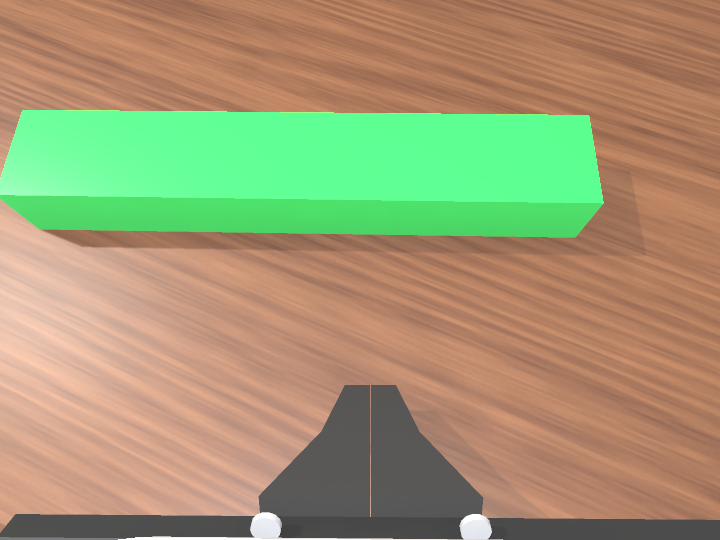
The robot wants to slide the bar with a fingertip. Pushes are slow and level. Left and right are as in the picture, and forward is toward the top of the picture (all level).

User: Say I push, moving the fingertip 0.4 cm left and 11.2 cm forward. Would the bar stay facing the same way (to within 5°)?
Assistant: No

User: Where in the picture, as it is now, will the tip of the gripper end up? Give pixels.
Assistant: [356, 61]

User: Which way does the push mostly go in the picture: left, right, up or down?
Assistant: up

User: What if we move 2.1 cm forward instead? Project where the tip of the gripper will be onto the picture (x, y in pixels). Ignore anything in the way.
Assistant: [369, 322]

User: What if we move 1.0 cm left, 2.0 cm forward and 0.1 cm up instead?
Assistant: [333, 326]

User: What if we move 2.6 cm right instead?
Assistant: [472, 402]
